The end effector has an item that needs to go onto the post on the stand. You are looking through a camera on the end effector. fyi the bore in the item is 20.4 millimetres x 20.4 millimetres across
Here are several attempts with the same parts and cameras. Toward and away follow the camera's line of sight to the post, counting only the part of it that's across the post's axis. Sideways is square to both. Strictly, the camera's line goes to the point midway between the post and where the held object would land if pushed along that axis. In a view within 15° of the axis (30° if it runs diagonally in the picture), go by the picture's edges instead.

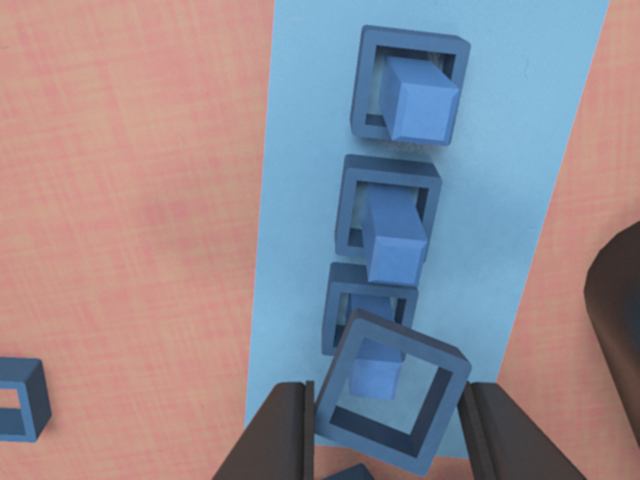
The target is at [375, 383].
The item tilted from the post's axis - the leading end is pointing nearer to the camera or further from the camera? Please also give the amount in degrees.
22° further
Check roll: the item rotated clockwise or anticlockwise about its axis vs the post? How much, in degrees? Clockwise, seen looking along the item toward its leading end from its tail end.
15° clockwise
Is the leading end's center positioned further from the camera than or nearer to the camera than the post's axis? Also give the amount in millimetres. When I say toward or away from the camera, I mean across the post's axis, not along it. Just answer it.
12.4 mm nearer
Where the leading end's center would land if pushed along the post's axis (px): [381, 344]
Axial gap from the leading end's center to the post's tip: 14.3 mm

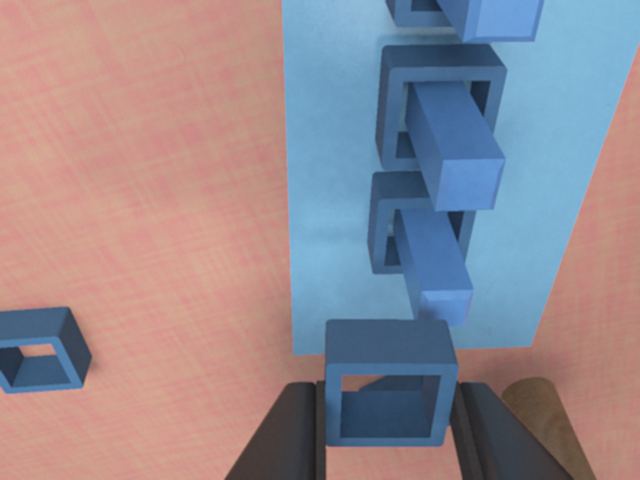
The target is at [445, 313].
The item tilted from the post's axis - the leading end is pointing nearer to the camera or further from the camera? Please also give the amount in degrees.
5° further
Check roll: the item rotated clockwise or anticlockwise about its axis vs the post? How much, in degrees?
0°
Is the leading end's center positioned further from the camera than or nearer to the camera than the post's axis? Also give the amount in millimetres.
1.1 mm further
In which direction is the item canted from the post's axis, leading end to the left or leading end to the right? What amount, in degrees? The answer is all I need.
2° right
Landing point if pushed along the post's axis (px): [377, 331]
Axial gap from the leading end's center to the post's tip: 9.5 mm

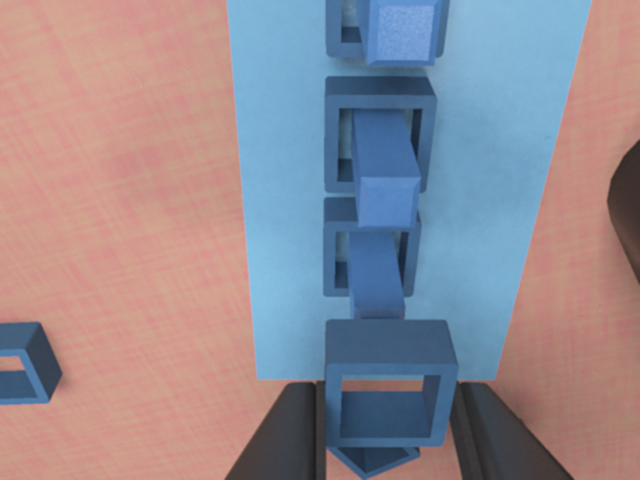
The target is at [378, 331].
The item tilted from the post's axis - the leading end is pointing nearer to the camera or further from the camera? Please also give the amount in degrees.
0°
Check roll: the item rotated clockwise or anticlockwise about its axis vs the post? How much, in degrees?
0°
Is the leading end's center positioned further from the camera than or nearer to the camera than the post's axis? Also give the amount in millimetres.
0.0 mm
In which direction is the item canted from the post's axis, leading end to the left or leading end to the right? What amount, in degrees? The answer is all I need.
0°
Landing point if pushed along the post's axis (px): [378, 331]
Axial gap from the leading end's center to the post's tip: 10.2 mm

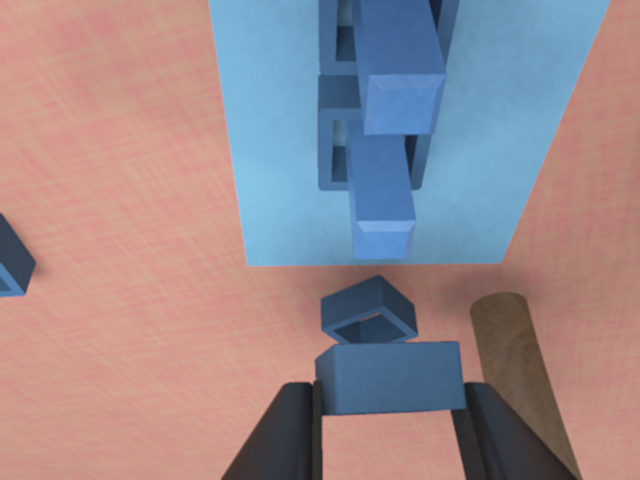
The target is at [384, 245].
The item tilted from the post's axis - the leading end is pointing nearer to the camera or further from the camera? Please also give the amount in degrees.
21° nearer
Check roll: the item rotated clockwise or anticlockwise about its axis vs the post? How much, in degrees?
8° clockwise
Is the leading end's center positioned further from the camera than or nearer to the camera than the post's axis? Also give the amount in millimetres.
19.4 mm further
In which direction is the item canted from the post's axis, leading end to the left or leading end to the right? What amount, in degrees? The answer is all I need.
2° right
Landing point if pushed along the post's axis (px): [376, 296]
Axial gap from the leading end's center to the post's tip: 14.7 mm

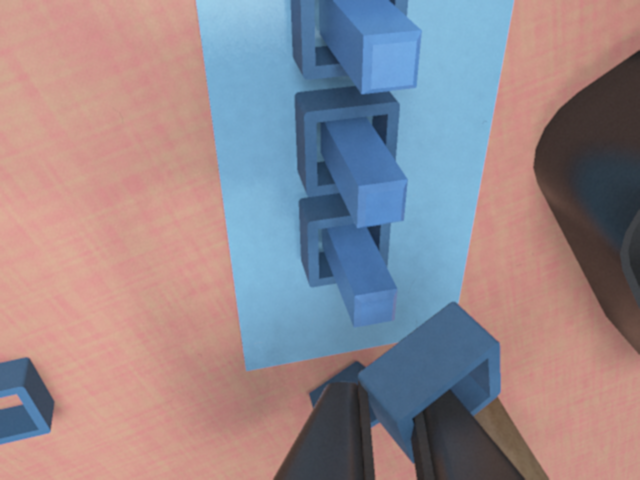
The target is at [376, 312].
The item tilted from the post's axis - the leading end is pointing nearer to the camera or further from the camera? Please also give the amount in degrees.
11° nearer
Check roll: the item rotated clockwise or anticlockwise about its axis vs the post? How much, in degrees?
18° anticlockwise
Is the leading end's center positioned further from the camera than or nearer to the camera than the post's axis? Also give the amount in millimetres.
13.0 mm nearer
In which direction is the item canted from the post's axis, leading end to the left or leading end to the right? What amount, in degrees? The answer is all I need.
17° left
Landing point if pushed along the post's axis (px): [373, 277]
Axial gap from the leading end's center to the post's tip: 30.7 mm

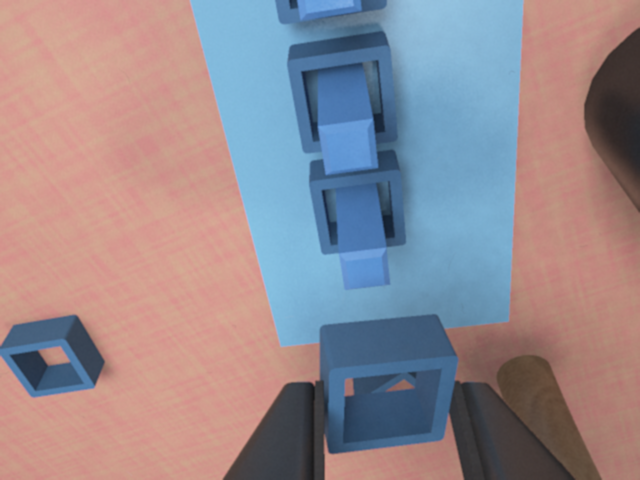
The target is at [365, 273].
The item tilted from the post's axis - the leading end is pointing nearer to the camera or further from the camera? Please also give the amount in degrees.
0°
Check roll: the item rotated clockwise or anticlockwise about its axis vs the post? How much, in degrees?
9° clockwise
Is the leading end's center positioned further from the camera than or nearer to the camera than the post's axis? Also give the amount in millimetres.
5.9 mm further
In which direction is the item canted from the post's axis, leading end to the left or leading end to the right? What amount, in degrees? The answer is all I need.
8° left
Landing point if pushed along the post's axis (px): [368, 290]
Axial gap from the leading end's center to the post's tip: 26.6 mm

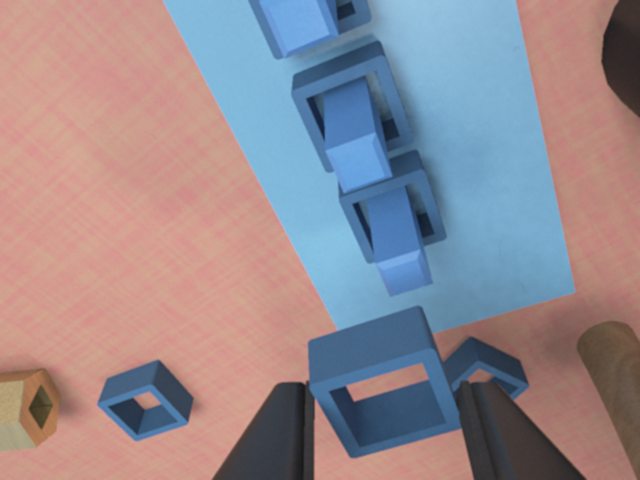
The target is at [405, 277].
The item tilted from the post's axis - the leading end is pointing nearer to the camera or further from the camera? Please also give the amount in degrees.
0°
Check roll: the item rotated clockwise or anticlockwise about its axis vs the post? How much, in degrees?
1° clockwise
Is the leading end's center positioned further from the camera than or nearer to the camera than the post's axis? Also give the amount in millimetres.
1.3 mm further
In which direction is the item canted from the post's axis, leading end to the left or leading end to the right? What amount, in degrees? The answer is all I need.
3° left
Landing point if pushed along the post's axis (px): [372, 286]
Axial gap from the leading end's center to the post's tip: 28.1 mm

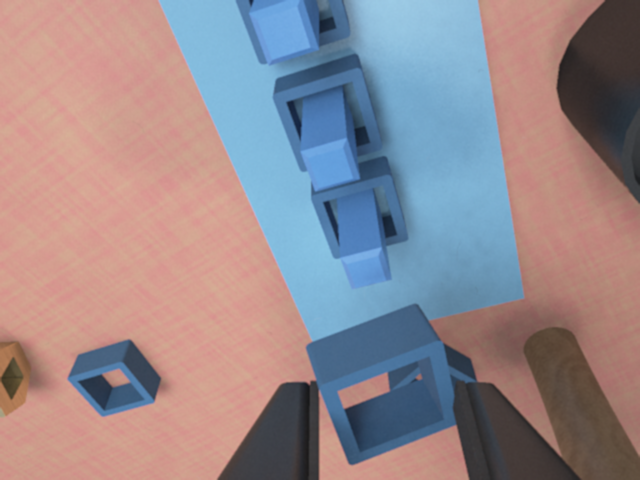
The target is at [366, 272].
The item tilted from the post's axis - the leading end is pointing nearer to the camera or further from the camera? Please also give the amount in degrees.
3° further
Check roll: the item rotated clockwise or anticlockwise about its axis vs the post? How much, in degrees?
3° clockwise
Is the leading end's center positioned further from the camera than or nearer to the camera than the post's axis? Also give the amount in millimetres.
4.5 mm nearer
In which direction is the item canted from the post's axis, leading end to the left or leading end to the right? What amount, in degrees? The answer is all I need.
14° left
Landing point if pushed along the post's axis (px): [363, 260]
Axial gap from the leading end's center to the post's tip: 41.0 mm
